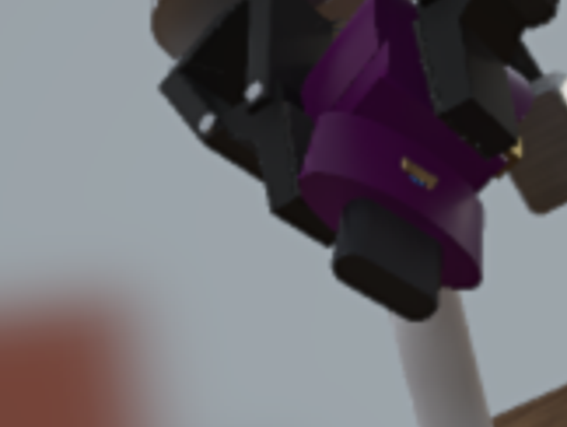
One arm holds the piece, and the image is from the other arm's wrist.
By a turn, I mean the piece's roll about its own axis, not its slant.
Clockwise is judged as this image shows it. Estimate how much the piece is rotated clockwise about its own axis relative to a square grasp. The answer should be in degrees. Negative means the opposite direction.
-20
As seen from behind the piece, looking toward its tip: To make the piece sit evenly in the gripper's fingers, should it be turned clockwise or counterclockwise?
counterclockwise
